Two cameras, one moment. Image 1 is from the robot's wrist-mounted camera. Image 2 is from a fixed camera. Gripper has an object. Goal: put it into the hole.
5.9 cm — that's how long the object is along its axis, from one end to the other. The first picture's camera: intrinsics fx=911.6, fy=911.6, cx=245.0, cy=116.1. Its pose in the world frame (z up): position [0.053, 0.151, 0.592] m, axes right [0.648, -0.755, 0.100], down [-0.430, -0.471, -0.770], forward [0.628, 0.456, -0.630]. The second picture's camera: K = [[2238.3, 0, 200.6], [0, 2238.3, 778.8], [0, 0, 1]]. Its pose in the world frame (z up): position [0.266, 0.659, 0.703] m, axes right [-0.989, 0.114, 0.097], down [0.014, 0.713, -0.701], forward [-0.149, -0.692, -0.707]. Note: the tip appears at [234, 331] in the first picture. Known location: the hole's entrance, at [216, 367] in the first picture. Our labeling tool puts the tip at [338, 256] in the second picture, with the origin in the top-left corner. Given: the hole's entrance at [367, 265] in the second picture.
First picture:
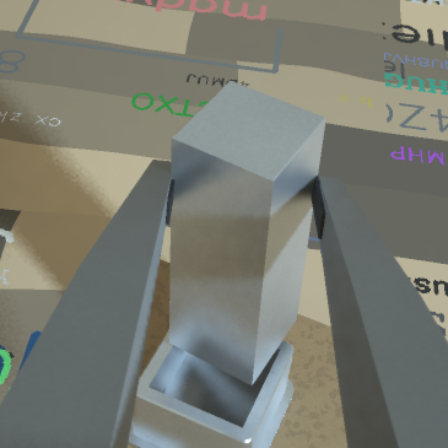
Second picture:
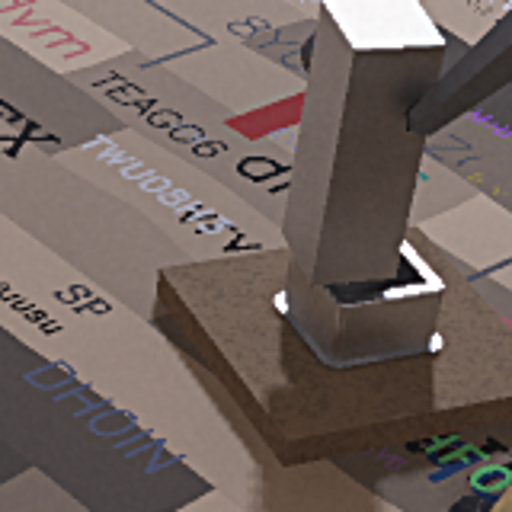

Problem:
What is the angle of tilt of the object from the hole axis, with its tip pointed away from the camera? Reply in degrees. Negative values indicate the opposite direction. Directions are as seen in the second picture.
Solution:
2
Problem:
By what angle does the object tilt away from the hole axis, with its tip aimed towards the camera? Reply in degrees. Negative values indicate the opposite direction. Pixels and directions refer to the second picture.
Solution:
-2
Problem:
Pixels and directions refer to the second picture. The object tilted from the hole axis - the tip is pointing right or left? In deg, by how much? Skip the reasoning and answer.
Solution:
Left, 2°
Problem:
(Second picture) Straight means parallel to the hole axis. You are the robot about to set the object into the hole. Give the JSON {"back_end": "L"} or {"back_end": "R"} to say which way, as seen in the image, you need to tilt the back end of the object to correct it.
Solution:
{"back_end": "L"}
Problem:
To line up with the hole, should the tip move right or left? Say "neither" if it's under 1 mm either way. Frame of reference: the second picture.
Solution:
Right
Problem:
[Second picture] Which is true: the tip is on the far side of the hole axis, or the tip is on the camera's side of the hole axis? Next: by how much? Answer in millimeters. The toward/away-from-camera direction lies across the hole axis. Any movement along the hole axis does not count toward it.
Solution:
Camera's side, 4 mm
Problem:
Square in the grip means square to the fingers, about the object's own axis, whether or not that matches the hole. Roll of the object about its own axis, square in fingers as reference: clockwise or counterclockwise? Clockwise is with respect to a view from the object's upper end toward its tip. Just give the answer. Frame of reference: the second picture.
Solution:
Clockwise
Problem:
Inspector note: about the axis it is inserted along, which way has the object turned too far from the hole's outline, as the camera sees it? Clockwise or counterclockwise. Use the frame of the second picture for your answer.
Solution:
clockwise
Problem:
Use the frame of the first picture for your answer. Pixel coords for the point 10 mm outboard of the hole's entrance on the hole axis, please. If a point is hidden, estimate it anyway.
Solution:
[219, 339]
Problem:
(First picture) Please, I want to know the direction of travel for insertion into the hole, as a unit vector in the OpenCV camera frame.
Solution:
[-0.10, 0.77, 0.63]
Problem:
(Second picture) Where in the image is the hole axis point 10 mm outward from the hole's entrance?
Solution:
[374, 227]
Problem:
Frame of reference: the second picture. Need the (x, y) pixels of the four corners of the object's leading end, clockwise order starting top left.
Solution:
[281, 233], [364, 227], [395, 279], [310, 286]
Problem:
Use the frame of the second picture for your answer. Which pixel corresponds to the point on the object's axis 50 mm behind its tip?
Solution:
[376, 57]
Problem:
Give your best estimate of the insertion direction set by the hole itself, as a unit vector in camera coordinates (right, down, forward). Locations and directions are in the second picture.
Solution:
[-0.10, 0.70, 0.71]
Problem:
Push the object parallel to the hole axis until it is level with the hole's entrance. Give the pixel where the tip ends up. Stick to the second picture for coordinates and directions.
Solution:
[335, 269]
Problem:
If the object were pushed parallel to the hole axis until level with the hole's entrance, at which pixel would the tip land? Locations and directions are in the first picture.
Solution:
[232, 341]
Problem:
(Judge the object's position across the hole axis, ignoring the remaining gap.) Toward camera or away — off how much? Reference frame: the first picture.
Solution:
8 mm away from the camera.
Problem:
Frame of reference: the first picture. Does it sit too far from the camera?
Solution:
Yes.
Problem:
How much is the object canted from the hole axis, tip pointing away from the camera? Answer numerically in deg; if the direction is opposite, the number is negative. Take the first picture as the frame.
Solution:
0
